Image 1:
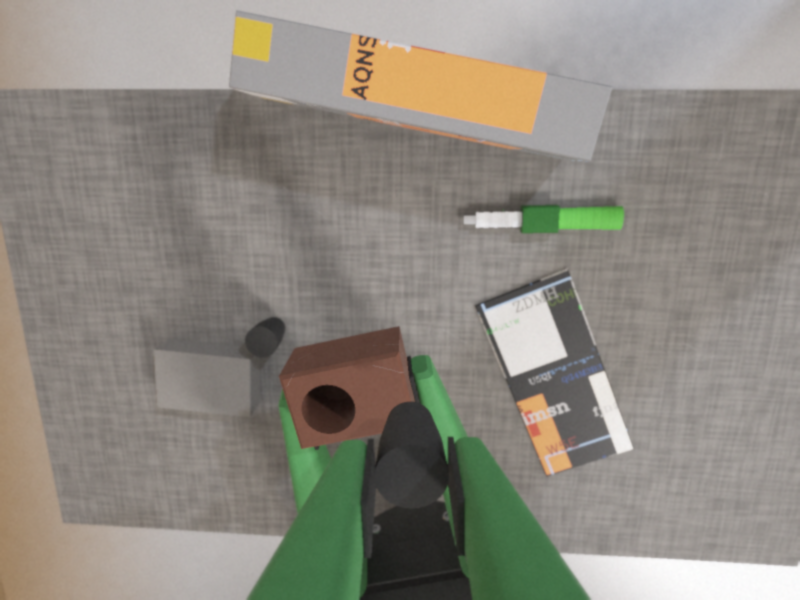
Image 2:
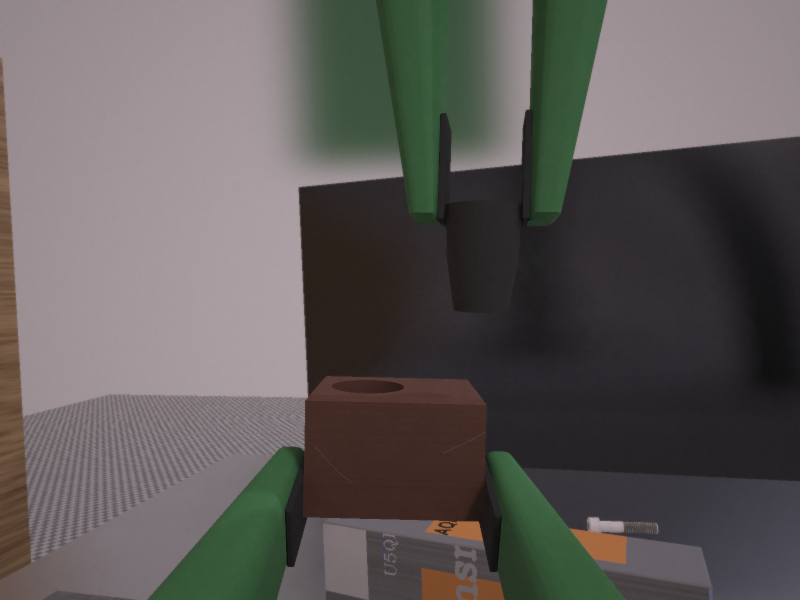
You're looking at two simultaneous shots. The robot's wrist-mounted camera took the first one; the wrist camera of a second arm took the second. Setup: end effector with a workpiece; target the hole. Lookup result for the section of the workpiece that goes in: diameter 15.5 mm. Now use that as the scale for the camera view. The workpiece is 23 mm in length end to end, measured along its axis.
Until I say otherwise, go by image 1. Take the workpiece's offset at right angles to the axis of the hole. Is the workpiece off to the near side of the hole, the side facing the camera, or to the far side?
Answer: near
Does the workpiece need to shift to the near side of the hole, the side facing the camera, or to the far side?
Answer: far
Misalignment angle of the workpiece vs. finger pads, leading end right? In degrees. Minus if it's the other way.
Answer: 0
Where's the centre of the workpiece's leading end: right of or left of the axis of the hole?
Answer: Right
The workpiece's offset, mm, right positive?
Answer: 23 mm
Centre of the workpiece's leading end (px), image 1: [410, 421]
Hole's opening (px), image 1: [328, 409]
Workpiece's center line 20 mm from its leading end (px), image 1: [411, 469]
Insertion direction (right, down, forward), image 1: [0.01, -0.27, 0.96]
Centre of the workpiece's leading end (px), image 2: [480, 310]
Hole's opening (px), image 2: [368, 386]
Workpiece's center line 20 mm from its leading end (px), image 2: [483, 219]
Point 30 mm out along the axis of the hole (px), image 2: [371, 250]
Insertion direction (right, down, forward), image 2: [-0.02, 1.00, 0.02]
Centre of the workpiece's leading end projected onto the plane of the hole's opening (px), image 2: [478, 388]
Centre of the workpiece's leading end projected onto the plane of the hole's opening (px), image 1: [409, 392]
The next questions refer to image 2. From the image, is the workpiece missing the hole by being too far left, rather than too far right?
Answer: No
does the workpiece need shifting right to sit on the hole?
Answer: no
